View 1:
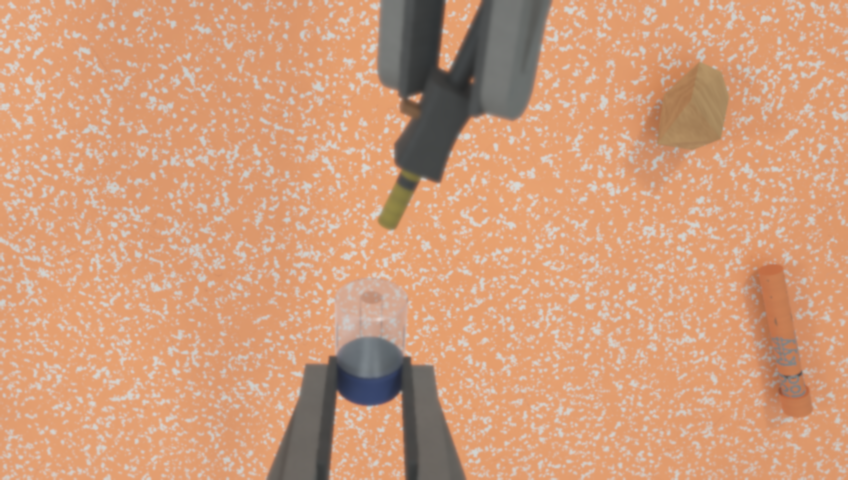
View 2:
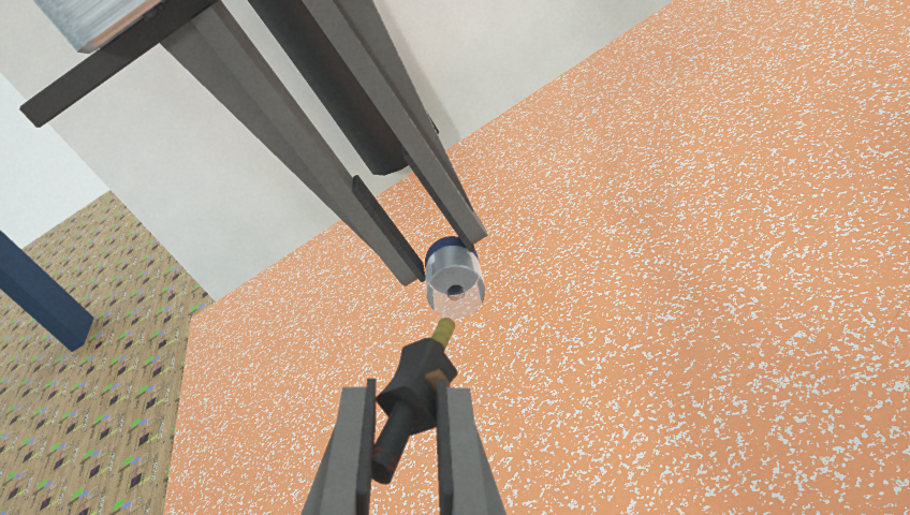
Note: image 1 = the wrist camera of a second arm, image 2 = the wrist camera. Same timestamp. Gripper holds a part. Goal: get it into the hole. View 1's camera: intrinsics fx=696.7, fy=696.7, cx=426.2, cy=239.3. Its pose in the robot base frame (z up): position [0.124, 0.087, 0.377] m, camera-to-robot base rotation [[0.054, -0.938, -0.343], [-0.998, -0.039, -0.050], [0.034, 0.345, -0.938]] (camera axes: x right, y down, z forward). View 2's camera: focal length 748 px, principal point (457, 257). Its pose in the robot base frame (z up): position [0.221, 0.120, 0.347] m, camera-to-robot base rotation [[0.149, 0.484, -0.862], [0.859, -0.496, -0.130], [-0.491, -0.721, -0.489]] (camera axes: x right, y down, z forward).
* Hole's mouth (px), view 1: (371, 297)
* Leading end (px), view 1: (386, 224)
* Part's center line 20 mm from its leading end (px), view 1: (431, 132)
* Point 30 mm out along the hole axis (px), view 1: (374, 160)
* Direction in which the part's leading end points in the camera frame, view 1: [-0.42, 0.79, 0.45]
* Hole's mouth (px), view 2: (455, 292)
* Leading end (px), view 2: (447, 324)
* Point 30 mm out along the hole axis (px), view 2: (463, 347)
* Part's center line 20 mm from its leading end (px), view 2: (420, 380)
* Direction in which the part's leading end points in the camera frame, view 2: [0.26, -0.50, 0.82]
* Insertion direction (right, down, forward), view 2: [-0.06, -0.34, 0.94]
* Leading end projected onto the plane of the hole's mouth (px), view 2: (444, 293)
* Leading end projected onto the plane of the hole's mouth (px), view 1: (384, 301)
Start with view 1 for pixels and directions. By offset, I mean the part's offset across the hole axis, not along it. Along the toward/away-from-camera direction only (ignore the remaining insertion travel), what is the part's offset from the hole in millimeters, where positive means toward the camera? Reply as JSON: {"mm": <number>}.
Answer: {"mm": 1.5}
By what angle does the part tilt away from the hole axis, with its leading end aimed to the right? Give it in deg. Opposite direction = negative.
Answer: -21.3
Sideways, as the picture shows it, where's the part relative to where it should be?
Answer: Too far right
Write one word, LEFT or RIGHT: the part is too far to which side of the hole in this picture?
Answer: RIGHT
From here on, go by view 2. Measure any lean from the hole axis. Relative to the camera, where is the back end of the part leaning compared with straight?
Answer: Away from the camera
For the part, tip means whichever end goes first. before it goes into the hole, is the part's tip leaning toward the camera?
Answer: yes
